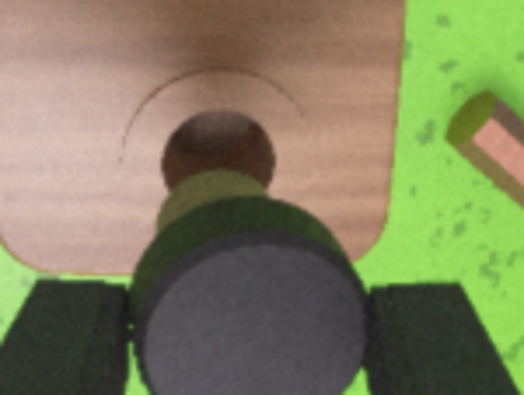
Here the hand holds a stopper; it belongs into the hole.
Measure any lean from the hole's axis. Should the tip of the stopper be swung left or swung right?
It should be swung right.
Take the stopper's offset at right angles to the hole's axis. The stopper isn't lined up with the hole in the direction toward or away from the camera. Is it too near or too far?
Too near
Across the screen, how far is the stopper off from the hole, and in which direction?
2.1 mm to the left
